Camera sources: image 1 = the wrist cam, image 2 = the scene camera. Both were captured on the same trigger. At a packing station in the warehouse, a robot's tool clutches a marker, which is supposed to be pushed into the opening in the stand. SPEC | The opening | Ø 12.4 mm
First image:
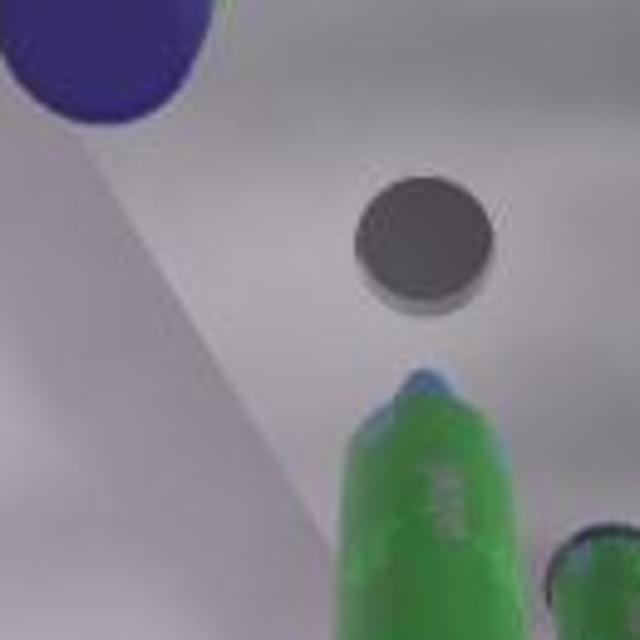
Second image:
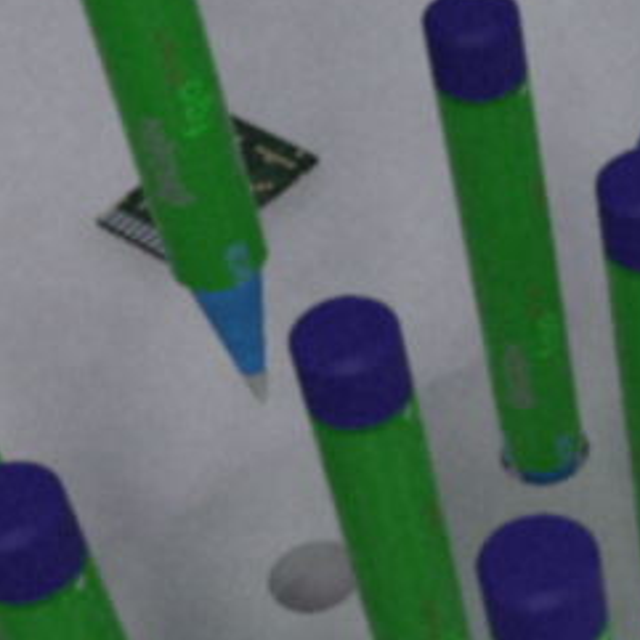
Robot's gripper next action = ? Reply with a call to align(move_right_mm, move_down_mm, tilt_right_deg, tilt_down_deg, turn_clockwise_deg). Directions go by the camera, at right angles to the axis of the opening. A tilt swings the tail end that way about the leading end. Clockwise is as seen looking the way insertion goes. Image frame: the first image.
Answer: align(0.0, 0.2, 0, 0, 0)
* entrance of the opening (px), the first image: (424, 248)
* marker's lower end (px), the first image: (424, 366)
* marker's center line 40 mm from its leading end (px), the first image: (428, 571)
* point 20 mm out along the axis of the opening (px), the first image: (424, 314)
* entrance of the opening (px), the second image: (314, 576)
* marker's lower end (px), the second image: (262, 399)
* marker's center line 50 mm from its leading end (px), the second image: (161, 70)
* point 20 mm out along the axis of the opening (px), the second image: (284, 476)
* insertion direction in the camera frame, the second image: [0.06, 0.65, 0.76]
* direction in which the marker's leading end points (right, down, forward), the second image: [0.05, 0.65, 0.76]
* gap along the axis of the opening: 34.0 mm
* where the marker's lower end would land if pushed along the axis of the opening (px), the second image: (316, 576)
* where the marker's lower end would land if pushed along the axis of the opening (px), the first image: (424, 246)
